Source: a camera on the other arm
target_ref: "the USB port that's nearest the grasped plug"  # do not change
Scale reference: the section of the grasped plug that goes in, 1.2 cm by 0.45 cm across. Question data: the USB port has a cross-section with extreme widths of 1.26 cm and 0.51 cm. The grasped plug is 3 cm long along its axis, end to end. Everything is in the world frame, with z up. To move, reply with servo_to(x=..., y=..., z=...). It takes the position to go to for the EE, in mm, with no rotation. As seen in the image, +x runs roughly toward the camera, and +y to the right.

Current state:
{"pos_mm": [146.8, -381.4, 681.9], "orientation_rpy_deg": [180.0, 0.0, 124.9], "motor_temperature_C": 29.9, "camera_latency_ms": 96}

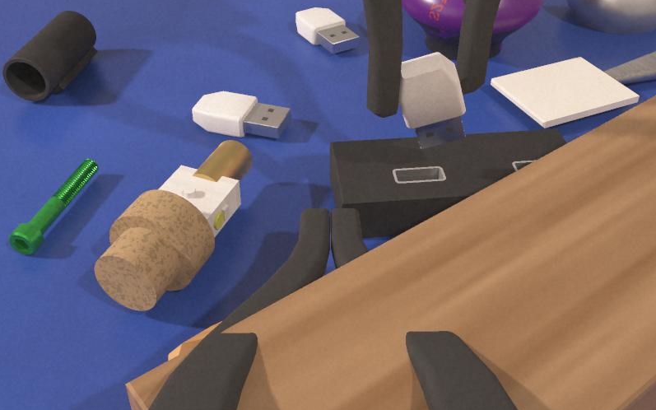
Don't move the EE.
servo_to(x=146.8, y=-381.4, z=681.9)
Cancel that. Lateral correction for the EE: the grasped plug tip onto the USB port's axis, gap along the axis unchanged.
servo_to(x=147.9, y=-386.3, z=681.9)
